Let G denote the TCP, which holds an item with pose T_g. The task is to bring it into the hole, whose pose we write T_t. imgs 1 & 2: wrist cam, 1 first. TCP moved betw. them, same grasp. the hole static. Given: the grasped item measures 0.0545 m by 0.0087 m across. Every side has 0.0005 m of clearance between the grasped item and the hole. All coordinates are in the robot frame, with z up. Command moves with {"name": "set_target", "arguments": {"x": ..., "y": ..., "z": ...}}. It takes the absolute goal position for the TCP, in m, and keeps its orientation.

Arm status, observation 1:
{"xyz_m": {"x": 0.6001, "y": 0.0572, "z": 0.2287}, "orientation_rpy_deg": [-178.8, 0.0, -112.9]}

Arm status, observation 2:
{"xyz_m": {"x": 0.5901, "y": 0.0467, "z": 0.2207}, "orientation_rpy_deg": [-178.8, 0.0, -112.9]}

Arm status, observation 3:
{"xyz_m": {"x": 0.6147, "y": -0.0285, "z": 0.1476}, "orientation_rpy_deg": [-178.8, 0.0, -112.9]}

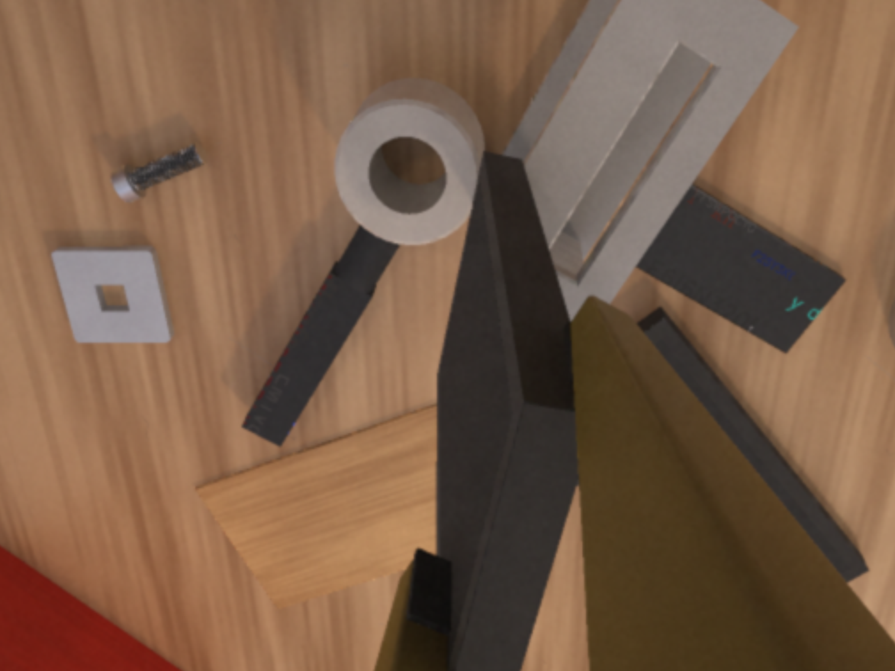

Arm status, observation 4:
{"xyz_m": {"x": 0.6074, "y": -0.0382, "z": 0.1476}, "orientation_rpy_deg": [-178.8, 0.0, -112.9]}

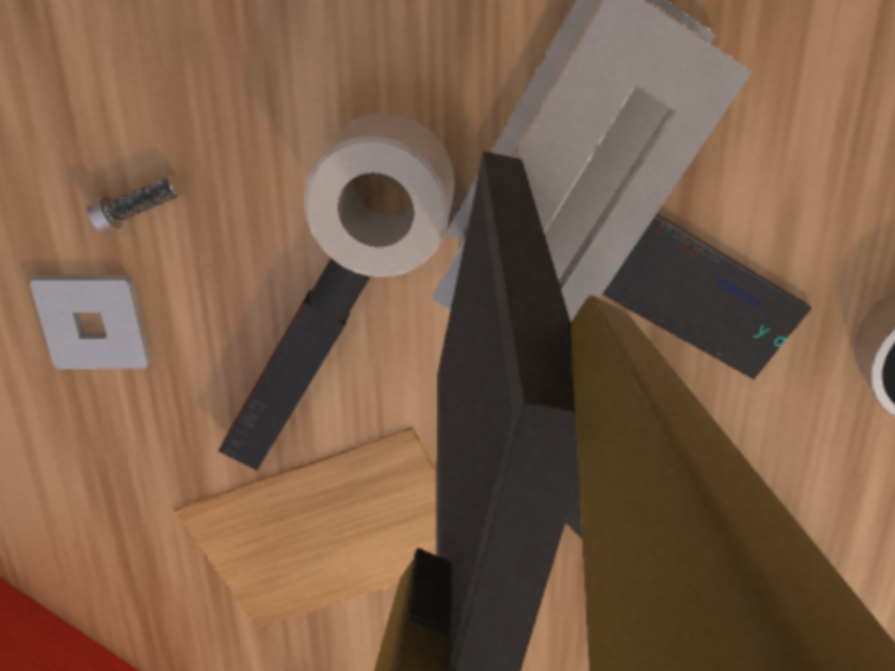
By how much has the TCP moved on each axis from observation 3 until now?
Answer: {"x": -0.0073, "y": -0.0097, "z": 0.0000}
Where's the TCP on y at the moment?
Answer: -0.0382
